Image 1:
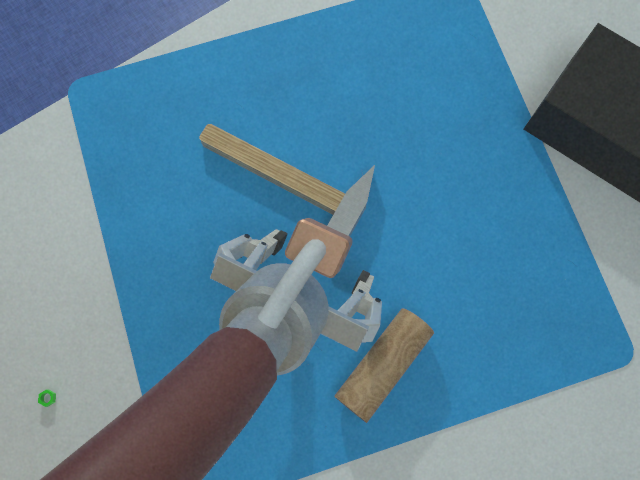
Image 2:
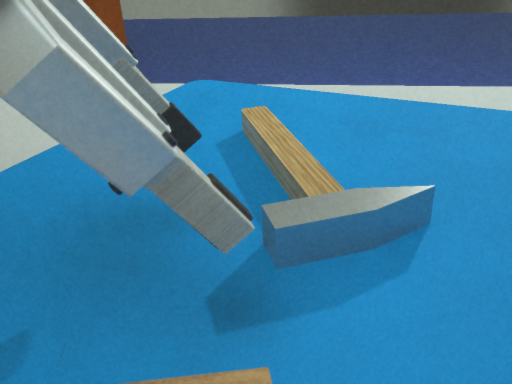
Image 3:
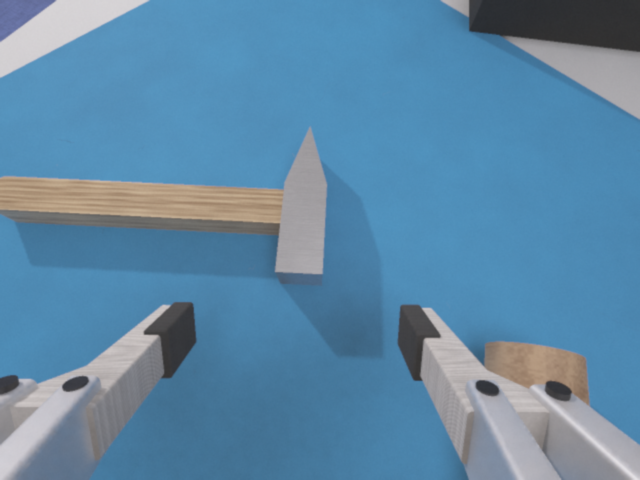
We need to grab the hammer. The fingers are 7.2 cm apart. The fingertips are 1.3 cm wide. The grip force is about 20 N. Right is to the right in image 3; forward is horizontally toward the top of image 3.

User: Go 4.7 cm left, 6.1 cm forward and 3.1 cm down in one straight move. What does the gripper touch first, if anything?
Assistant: The hammer
